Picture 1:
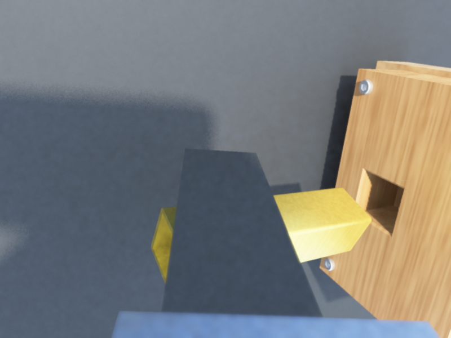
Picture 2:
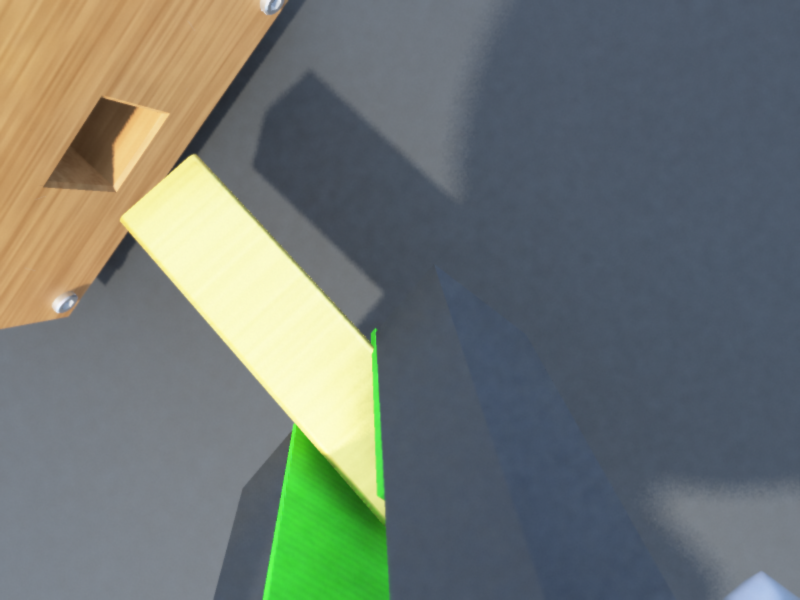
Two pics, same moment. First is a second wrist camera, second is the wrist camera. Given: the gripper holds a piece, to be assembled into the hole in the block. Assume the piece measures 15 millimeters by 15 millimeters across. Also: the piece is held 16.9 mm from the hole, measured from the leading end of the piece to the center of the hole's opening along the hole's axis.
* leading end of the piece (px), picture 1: (344, 218)
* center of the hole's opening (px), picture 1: (376, 201)
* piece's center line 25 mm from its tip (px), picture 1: (284, 229)
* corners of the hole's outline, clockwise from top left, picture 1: (364, 170), (402, 188), (390, 234), (355, 212)
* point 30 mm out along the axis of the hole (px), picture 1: (306, 212)
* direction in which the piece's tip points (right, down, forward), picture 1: [0.86, -0.05, 0.51]
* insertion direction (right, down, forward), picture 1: [0.90, -0.08, 0.42]
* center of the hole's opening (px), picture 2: (109, 148)
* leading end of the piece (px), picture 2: (176, 202)
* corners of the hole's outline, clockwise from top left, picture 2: (102, 99), (165, 116), (115, 188), (48, 183)
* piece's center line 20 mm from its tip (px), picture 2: (256, 292)
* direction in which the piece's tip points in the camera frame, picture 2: [-0.68, -0.71, 0.19]
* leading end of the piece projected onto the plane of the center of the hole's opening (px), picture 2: (103, 134)
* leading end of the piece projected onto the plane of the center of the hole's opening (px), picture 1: (383, 212)
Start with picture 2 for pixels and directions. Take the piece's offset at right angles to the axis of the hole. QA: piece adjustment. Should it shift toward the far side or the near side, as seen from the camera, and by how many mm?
Far side, 4.1 mm
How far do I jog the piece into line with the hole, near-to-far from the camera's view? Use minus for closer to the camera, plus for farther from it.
+4.1 mm
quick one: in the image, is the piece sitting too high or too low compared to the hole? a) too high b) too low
a
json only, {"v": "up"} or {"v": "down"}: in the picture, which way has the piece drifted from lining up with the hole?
{"v": "up"}
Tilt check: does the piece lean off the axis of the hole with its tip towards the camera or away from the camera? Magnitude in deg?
3 degrees away
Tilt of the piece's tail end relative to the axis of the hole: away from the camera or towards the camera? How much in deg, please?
3 degrees towards
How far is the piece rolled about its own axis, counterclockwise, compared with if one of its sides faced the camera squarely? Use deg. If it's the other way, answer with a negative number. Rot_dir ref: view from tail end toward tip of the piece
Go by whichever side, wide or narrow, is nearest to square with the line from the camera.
+5
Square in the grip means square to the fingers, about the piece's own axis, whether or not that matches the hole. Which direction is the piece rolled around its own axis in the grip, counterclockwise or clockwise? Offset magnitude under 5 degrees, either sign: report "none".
clockwise
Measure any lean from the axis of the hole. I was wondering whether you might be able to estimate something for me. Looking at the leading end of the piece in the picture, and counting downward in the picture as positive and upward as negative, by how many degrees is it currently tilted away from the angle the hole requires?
-5°
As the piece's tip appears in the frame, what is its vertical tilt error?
Tip tilted up
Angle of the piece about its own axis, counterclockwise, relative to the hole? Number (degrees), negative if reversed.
-19
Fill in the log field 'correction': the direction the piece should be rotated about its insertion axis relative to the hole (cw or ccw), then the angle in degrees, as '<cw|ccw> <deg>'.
ccw 19
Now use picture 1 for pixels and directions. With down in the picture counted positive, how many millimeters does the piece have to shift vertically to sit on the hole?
-3.9 mm
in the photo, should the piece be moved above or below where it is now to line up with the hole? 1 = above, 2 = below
1
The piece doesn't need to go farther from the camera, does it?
Yes, it does.
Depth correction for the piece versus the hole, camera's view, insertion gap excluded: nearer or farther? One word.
farther
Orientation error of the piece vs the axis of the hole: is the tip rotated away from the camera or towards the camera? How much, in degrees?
6 degrees away
